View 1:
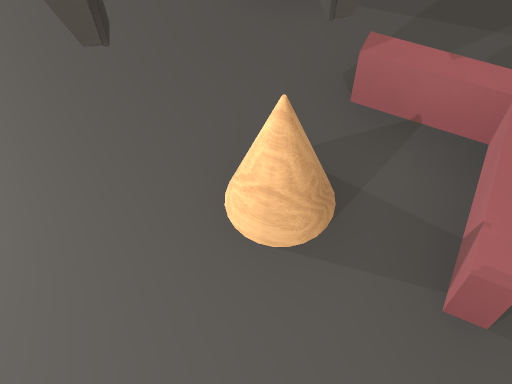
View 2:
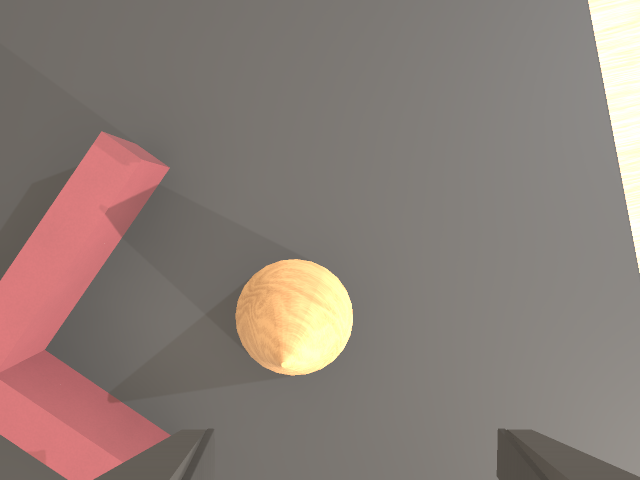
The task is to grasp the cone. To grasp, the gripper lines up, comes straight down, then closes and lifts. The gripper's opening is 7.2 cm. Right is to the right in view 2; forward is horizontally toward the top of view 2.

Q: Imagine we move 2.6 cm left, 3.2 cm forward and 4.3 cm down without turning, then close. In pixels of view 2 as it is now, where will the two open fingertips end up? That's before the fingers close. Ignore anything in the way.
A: (162, 299) and (374, 299)

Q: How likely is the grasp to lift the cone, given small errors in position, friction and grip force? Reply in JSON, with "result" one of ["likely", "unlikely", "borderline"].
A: {"result": "unlikely"}
